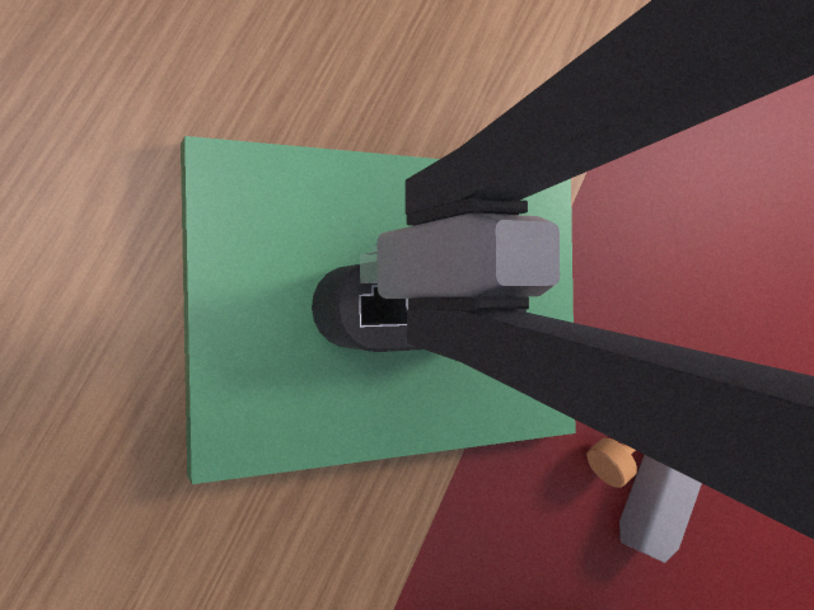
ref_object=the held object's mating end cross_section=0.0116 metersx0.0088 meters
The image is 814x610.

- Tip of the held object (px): [382, 268]
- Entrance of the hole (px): [384, 310]
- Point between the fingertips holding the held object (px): [430, 262]
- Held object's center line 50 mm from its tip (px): [510, 255]
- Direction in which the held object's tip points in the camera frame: [-0.46, 0.00, 0.89]
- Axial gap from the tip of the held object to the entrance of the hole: 3 mm
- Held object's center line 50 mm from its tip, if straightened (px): [505, 252]
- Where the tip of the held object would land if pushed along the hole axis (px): [377, 269]
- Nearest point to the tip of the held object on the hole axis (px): [389, 310]
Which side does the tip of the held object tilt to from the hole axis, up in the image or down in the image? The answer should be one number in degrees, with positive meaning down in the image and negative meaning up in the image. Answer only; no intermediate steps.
-1
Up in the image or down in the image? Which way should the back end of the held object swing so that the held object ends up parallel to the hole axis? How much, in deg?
Up, 1°
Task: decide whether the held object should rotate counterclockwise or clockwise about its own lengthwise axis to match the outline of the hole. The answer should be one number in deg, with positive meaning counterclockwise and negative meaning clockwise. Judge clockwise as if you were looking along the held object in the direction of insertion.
0
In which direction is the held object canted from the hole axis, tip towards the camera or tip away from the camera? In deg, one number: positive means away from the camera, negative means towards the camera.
-1
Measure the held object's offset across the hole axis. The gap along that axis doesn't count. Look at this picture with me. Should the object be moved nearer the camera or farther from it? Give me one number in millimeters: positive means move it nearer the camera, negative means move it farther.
-1 mm
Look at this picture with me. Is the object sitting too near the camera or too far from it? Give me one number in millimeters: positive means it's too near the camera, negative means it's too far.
+1 mm
